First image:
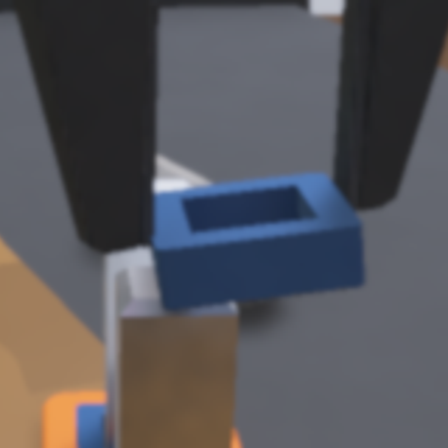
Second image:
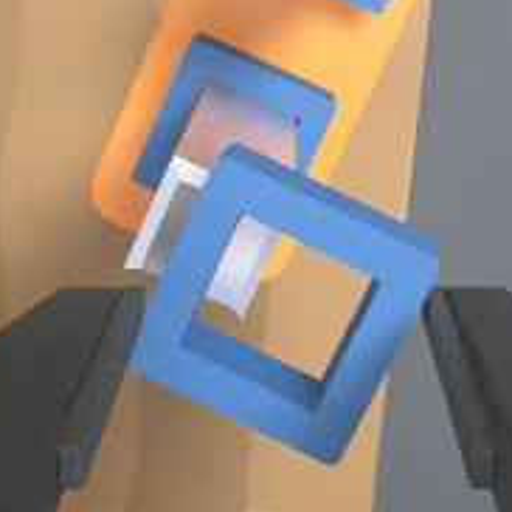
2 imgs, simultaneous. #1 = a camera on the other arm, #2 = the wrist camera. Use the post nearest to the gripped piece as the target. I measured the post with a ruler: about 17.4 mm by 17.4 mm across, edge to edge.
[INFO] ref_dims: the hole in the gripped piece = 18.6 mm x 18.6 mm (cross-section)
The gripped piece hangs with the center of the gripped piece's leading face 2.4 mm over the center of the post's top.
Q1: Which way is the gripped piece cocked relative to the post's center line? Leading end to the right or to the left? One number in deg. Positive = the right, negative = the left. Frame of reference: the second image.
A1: 6

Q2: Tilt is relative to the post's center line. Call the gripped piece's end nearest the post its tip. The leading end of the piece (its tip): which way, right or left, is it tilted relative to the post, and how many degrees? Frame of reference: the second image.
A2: Right, 6°

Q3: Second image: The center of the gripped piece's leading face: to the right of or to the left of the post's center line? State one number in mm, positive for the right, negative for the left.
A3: 11.2

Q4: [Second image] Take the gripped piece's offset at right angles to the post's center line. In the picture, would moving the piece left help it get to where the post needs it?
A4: Yes

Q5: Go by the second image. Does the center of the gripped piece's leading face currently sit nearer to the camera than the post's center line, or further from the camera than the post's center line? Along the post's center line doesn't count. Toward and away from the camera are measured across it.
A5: Further

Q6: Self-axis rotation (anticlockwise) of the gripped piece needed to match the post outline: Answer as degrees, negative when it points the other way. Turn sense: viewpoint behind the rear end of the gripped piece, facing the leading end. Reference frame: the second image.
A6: 0

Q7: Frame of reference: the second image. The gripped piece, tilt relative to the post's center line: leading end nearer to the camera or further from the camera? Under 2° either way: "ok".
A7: Further

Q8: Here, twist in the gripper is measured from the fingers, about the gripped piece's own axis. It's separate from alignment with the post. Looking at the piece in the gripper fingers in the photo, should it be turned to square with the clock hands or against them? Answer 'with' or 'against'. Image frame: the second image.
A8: against

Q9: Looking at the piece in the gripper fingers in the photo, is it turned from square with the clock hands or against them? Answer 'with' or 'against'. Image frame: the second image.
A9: with
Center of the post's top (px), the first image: (174, 281)
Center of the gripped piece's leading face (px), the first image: (251, 266)
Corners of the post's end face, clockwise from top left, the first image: (127, 266), (213, 265), (223, 297), (132, 298)
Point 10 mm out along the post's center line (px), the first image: (175, 219)
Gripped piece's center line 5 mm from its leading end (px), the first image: (248, 235)
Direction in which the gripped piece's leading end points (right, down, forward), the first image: [0.09, 0.93, 0.34]
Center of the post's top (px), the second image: (206, 244)
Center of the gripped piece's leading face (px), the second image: (286, 288)
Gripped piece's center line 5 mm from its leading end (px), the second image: (282, 301)
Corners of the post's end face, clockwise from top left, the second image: (179, 179), (274, 221), (232, 308), (139, 268)
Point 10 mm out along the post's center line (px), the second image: (198, 275)
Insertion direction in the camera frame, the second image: [0.00, -0.23, 0.97]
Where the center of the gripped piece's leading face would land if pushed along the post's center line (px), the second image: (286, 281)
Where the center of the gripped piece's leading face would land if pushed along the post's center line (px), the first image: (250, 281)
